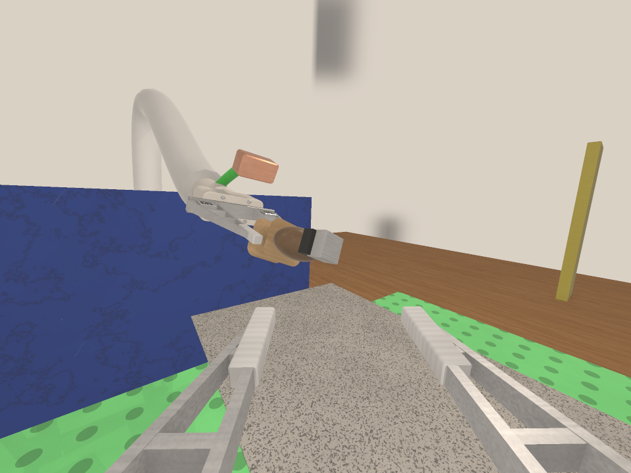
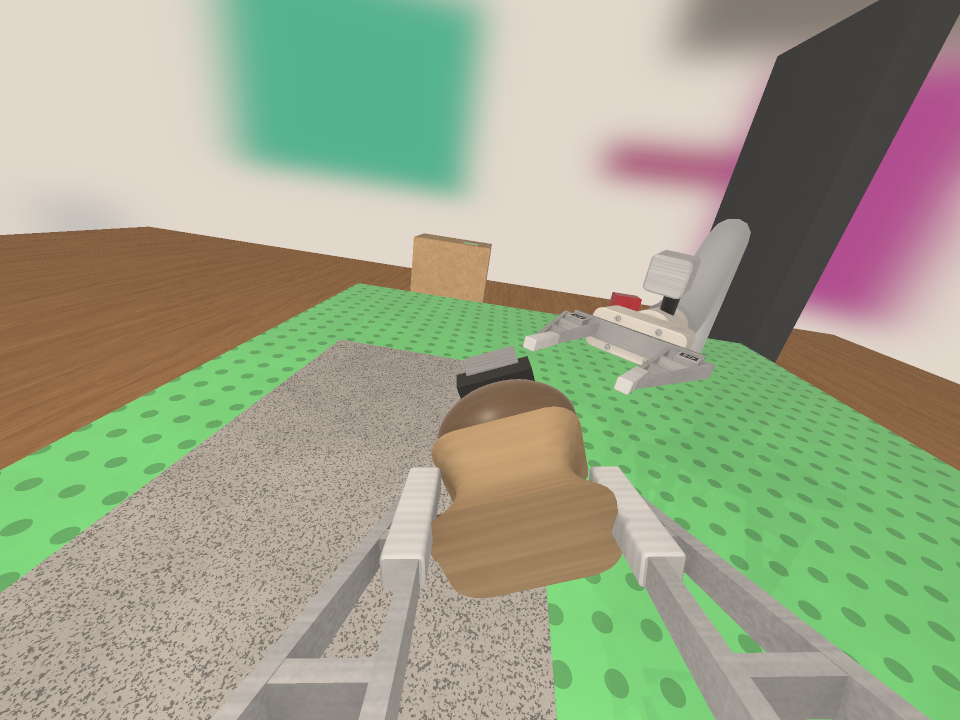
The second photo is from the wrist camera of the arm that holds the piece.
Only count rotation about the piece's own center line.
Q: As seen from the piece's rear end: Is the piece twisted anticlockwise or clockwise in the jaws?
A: Anticlockwise
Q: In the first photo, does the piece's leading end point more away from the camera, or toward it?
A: Toward
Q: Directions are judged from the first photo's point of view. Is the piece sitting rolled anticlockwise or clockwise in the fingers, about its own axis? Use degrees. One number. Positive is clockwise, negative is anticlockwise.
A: +15.6
